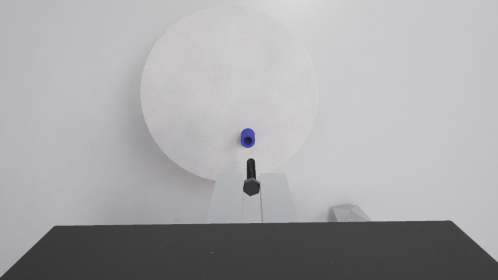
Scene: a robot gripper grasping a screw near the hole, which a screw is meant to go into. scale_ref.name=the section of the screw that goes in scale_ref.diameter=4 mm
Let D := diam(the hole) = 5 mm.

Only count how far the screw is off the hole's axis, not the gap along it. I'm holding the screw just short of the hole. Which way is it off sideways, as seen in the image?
Right.

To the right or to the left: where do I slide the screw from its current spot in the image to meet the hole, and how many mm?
To the left, 1.6 mm
